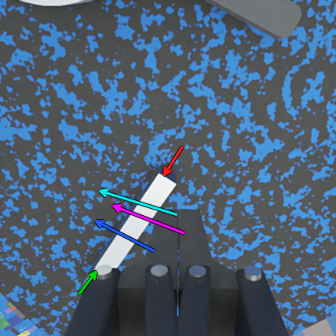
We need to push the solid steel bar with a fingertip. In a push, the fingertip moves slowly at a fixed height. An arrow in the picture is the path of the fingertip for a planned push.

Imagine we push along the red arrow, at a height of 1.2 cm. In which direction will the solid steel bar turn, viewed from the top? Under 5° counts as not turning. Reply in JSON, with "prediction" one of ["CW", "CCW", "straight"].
{"prediction": "straight"}
